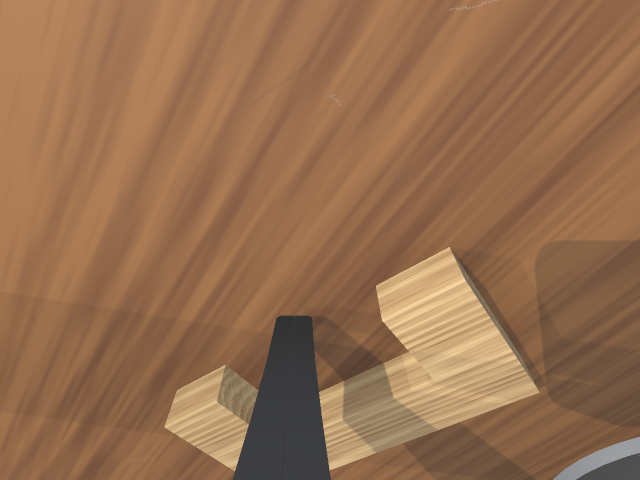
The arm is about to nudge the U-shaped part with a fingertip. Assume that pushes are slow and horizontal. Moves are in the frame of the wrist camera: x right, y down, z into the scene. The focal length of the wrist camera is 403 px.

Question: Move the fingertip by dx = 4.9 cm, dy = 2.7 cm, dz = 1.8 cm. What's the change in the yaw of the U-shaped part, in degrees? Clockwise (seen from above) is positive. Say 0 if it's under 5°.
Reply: 24

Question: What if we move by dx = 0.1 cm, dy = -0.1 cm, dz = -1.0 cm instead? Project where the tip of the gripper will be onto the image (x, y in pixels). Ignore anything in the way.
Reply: (296, 323)
